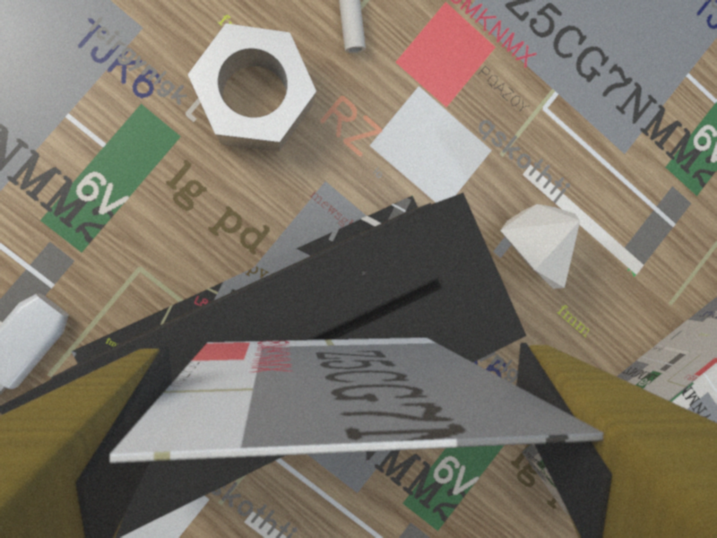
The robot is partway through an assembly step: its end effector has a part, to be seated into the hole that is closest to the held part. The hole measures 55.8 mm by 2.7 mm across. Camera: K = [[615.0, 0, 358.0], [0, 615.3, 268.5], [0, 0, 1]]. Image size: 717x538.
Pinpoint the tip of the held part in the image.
x=319, y=341
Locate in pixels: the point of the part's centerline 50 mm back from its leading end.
x=338, y=381
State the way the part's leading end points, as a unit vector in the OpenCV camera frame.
[-0.13, -0.02, 0.99]
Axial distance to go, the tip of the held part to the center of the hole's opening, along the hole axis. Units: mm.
Hard to tell when looking along the axis: about 4 to 21 mm. A side view would settle it.
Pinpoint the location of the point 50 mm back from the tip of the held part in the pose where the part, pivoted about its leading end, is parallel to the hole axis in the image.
x=338, y=381
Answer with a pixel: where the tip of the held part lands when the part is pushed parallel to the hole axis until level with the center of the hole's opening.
x=317, y=338
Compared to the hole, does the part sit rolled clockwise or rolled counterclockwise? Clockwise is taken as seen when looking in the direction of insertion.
Clockwise
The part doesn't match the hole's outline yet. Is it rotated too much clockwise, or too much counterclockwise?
It's rotated too much clockwise.
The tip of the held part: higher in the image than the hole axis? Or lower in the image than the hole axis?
Lower
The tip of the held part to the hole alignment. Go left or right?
Right
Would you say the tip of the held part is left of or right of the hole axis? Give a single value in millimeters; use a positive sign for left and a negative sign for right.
7.0
